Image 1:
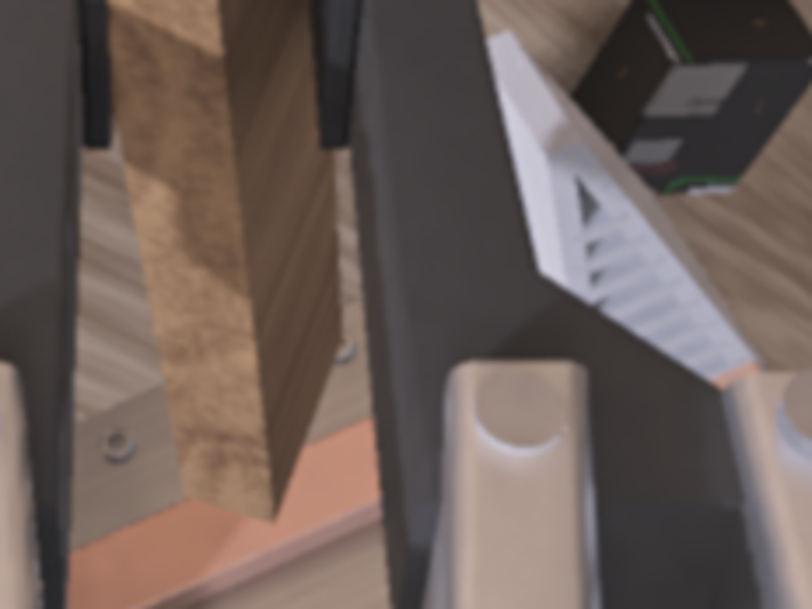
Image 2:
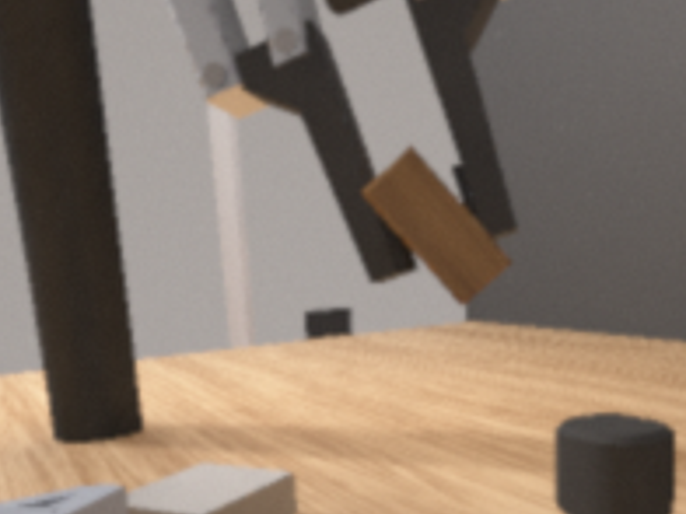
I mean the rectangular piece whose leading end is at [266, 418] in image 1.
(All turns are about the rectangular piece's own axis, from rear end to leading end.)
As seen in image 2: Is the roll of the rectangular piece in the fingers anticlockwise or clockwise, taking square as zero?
Anticlockwise
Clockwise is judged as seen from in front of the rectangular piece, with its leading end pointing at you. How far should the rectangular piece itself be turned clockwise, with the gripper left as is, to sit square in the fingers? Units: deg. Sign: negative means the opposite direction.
21.3
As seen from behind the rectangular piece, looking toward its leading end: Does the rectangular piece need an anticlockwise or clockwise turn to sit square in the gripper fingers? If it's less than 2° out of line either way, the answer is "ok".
Anticlockwise
